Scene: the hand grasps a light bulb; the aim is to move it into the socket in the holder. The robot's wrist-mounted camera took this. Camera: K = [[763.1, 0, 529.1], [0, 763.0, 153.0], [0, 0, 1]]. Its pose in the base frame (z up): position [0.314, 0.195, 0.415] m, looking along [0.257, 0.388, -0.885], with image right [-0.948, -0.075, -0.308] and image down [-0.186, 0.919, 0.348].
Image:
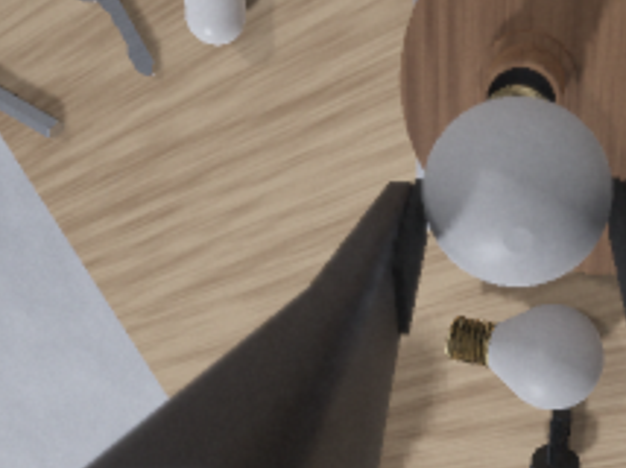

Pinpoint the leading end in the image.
(516, 116)
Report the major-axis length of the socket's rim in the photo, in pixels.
70
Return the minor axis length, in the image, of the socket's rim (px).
66
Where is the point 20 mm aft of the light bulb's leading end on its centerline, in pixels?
(517, 167)
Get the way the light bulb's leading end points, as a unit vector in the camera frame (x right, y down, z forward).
[-0.02, -0.43, 0.90]
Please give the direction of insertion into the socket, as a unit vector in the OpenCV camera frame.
[0.07, -0.37, 0.92]
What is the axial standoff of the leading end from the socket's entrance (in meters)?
0.009
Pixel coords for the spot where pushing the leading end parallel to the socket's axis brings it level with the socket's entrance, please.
(521, 100)
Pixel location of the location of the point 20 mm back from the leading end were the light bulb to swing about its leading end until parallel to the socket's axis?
(504, 160)
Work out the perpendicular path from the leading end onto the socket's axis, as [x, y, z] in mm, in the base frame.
[0.0, 0.1, 0.0]
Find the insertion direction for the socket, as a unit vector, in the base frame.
[0.24, 0.01, -0.97]
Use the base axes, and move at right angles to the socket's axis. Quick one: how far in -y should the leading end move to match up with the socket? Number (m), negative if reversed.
0.000
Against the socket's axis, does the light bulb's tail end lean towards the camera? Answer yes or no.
No
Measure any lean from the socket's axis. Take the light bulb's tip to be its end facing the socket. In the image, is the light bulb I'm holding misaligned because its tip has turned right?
No
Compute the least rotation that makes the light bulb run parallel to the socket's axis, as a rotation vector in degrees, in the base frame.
[3, 6, 1]
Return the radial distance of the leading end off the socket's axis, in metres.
0.000
